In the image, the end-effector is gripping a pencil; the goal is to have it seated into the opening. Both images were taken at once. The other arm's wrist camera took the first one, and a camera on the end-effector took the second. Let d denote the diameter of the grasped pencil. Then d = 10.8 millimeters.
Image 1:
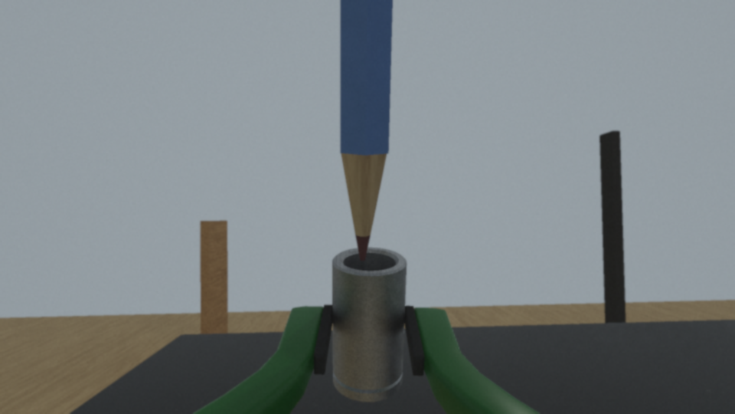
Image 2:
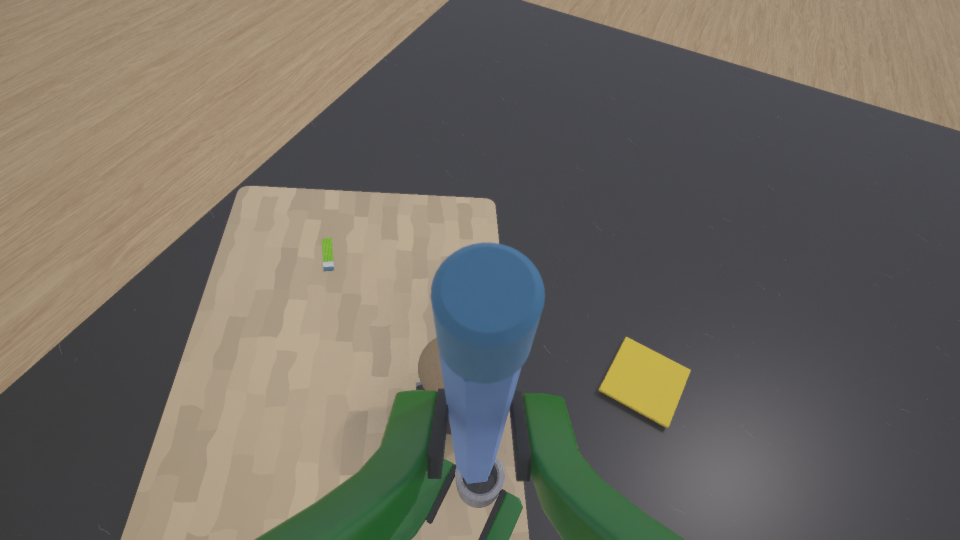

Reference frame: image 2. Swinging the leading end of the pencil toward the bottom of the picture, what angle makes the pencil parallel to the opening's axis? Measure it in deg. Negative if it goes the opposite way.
0

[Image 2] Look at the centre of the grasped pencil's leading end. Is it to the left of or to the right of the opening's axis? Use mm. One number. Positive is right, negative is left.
-1.7

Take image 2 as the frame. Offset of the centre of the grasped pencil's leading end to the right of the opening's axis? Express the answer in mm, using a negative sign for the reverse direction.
-1.7
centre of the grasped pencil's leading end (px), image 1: x=362, y=259
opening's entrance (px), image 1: x=369, y=259
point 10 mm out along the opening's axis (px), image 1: x=370, y=214
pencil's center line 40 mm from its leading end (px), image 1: x=365, y=61
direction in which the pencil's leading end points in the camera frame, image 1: [-0.01, 0.97, 0.25]
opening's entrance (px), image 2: x=479, y=474
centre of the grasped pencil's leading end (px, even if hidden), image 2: x=474, y=474
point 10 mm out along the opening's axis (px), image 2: x=480, y=471
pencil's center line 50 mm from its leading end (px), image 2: x=476, y=450
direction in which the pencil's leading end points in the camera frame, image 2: [-0.02, 0.44, 0.90]
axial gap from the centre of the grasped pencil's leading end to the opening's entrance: 0.1 mm
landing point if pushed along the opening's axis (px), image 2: x=474, y=475
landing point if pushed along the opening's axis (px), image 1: x=362, y=260

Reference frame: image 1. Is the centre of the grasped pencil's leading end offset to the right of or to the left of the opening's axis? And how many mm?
left, 1.5 mm

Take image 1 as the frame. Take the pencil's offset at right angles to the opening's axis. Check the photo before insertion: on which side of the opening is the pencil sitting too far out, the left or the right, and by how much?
The left, 1.5 mm
